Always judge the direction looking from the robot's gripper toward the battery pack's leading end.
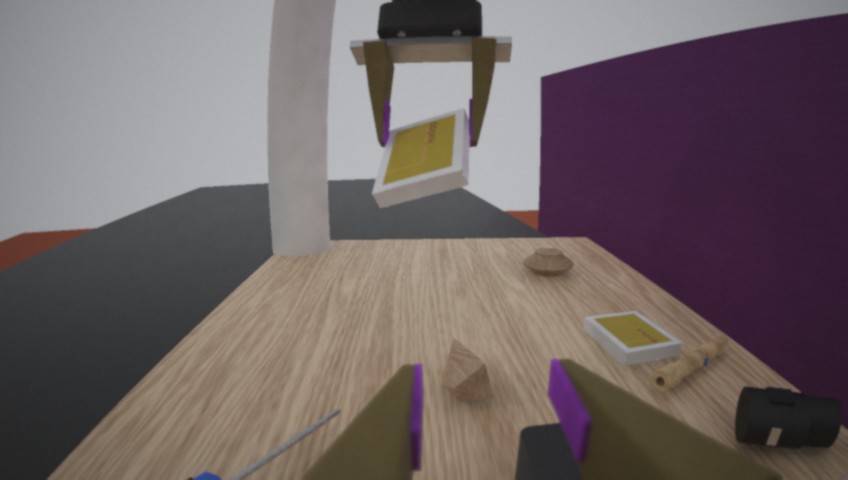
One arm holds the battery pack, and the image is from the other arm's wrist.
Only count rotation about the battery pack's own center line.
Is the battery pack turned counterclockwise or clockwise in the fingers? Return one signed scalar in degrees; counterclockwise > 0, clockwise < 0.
-18
